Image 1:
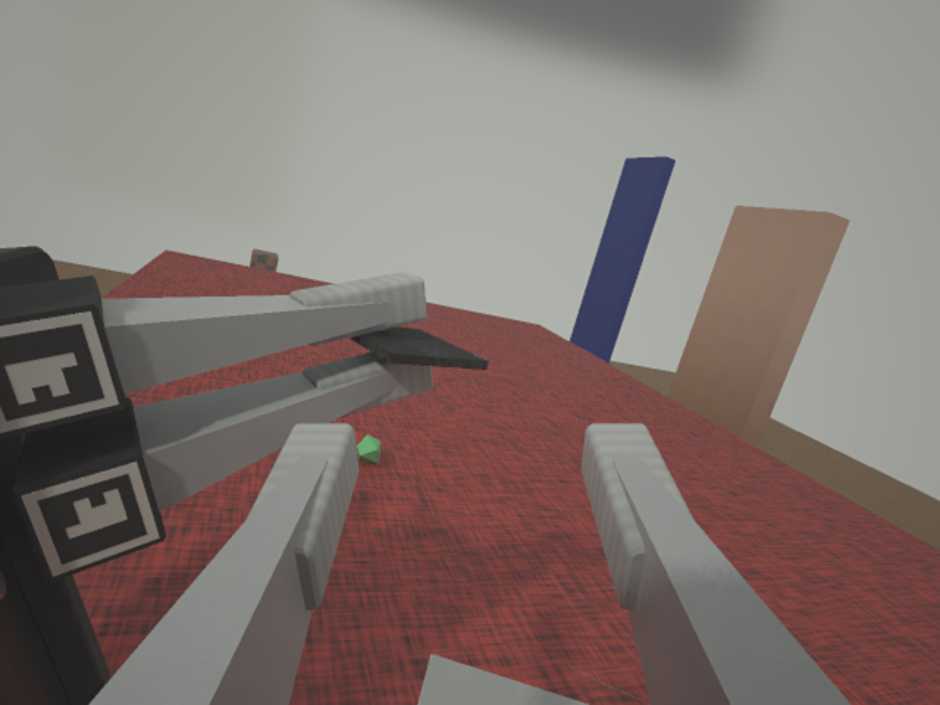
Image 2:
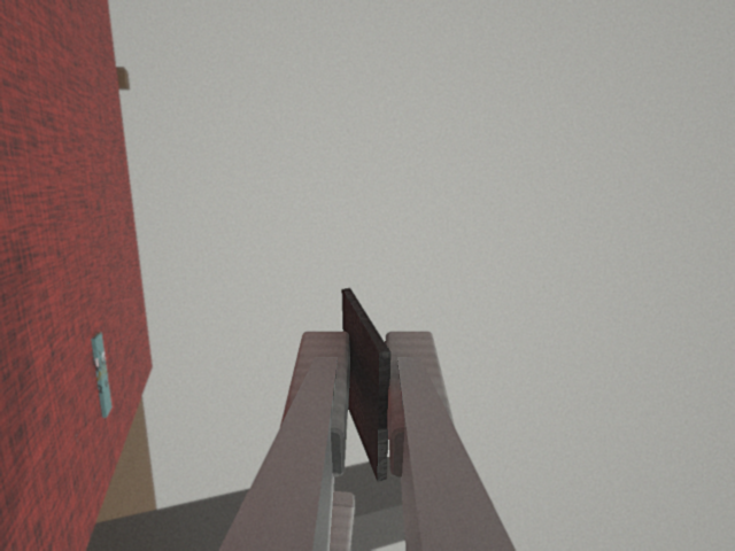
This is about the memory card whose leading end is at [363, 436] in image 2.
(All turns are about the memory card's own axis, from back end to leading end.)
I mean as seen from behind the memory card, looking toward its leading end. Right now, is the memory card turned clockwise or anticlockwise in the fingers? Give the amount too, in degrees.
Anticlockwise, 18°
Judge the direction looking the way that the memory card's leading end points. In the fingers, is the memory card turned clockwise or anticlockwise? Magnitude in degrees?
Anticlockwise, 18°
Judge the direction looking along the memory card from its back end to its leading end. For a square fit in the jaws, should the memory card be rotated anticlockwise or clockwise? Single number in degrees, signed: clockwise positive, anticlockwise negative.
18
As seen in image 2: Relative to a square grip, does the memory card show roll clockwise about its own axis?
No
